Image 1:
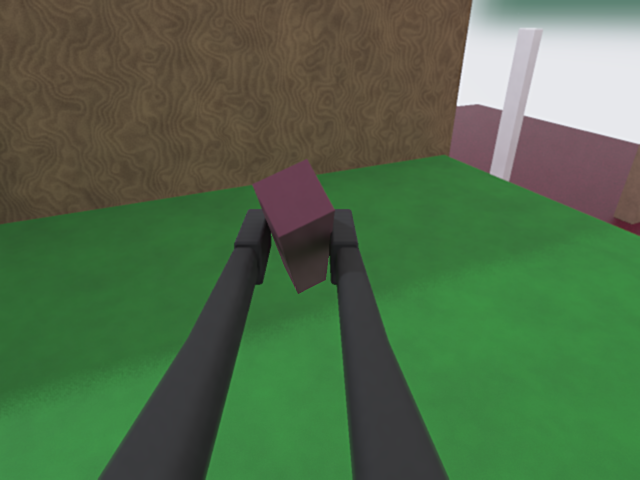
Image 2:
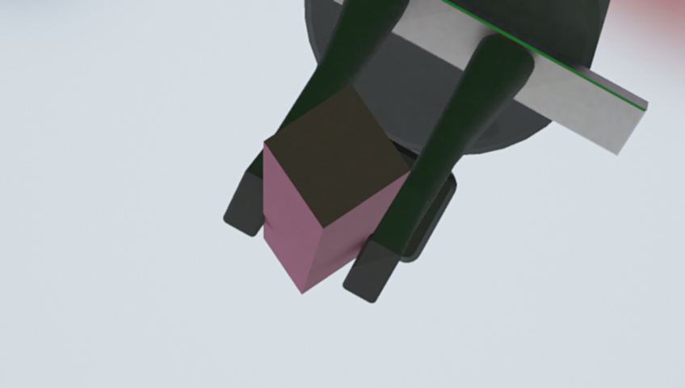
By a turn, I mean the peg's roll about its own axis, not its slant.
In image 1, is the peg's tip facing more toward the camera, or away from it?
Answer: away
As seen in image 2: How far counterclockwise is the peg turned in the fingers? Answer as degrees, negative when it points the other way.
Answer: -27
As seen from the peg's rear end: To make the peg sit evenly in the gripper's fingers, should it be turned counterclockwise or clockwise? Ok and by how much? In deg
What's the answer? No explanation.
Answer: clockwise, 27°
